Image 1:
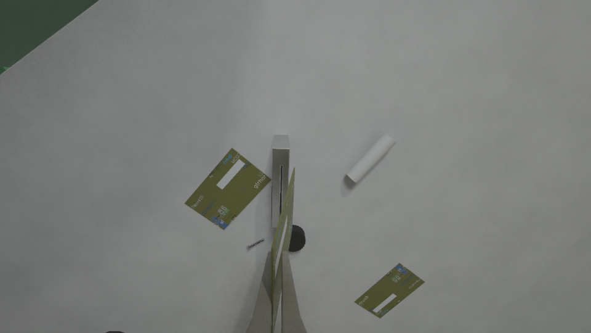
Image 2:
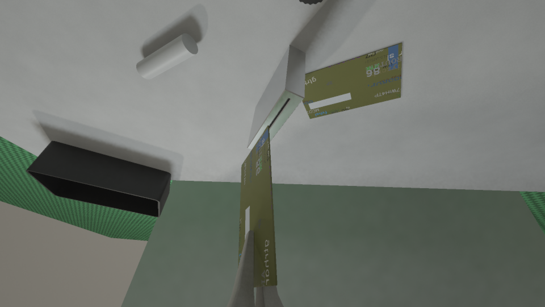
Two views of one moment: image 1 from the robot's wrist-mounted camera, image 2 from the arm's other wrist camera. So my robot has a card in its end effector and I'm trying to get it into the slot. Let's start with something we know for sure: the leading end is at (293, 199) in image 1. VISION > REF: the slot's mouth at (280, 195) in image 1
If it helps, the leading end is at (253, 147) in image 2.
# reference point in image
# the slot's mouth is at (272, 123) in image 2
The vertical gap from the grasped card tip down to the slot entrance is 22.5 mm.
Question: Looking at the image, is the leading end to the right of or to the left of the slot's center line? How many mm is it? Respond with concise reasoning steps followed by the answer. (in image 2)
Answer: Leading end at (253, 147), slot at (272, 123)
Gap along the axis ≈ 22.5 mm
Pushed straight in, it lands at (257, 124)
Its miss has a component of 14.3 px to the left
Scale that way ≈ 1.29 px/mm
Offset = 14.3 / 1.29 = 11.1 mm
=> 11.1 mm left
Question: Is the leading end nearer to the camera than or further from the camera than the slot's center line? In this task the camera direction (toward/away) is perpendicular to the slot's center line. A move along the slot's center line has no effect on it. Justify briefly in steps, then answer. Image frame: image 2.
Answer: Image 2: leading end at (253, 147), slot at (272, 123)
Image 1: leading end at (293, 199), slot at (280, 195)
Let g be the gap along the axis, d the offset away from image 2's camera, and s the offset to the right in image 2
s ≈ -11.1 mm
In image 2 it looks 19.5 mm out along the axis: 0.74 g + 0.67 d + 0.03 s = 19.5
In image 1 it looks 3.3 mm out along the axis: 0.45 g - 0.86 d + 0.24 s = 3.3
Solving: g = 22.4 mm, d = 4.8 mm
=> further
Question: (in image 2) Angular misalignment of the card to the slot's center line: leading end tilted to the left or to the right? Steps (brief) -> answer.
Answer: Leading end at (253, 147)
50 mm back along its center line: (253, 216)
If it were straight, that would be at (240, 215)
The difference has a component of 12.9 px to the right
At about 1.68 px/mm, that's 12.9 / 1.68 = 7.7 mm
Its tail end leans asin(7.7 / 50) = 9° that way, so its leading end points to the left
=> left
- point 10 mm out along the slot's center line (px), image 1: (280, 200)
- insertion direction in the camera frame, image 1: [-0.06, -0.34, 0.94]
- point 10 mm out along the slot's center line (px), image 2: (271, 133)
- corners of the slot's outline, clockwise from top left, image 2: (287, 99), (289, 100), (260, 141), (259, 140)
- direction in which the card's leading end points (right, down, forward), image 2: [-0.05, -0.84, 0.53]
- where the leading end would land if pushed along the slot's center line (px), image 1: (291, 187)
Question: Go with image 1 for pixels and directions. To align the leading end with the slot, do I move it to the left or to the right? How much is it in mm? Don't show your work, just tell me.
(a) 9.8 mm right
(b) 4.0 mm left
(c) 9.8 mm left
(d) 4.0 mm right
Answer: c
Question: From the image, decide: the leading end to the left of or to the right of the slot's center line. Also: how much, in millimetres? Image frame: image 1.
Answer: 9.8 mm right
